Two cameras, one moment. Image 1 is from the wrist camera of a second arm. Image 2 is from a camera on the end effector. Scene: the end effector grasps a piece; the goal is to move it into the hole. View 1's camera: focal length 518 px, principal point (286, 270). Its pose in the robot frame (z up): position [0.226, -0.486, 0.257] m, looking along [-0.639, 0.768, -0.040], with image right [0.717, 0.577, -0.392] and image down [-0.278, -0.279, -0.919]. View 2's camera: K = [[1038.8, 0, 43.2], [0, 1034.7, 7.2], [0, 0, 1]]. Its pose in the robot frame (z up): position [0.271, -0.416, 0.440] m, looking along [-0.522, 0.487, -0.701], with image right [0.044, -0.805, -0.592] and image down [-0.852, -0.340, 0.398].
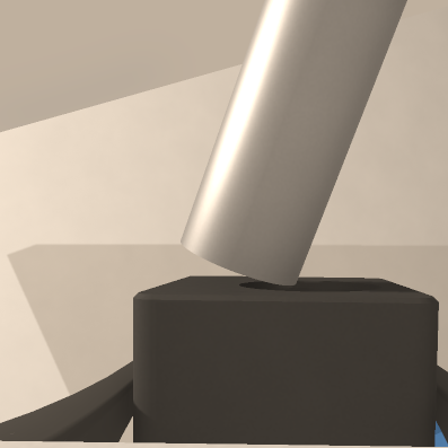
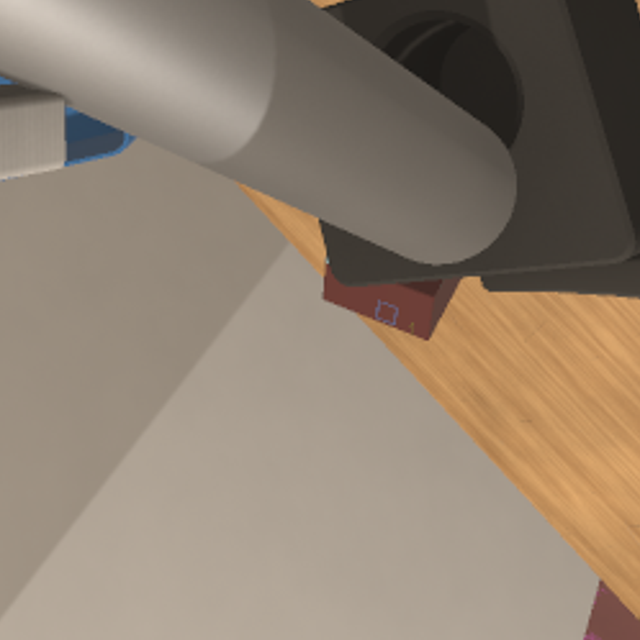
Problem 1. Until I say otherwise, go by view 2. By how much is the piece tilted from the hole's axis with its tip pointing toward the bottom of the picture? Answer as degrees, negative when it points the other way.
20.1
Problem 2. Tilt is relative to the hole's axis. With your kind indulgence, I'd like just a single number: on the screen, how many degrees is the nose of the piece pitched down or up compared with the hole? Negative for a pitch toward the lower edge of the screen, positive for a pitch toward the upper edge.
-20.1°
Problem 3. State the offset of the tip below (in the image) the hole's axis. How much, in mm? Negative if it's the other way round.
18.2
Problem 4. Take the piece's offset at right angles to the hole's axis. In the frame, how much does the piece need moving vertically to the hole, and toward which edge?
18.2 mm, toward the top edge
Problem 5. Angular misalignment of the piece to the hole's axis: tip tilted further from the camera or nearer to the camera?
further
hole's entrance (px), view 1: (309, 285)
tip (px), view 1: (239, 261)
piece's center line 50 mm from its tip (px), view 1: (309, 71)
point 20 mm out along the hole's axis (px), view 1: (311, 206)
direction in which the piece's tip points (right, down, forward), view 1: [-0.36, 0.92, 0.16]
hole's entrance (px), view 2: (436, 95)
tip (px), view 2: (437, 186)
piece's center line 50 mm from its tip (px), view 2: (315, 117)
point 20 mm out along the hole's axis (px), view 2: (388, 102)
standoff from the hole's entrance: 5.9 mm
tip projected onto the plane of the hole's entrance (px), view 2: (450, 183)
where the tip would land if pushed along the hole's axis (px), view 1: (239, 283)
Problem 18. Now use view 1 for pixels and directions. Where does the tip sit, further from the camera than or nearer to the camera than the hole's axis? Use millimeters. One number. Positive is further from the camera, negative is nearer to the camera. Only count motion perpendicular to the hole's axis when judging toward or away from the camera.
2.4
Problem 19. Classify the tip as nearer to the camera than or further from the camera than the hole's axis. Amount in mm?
further, 2.4 mm
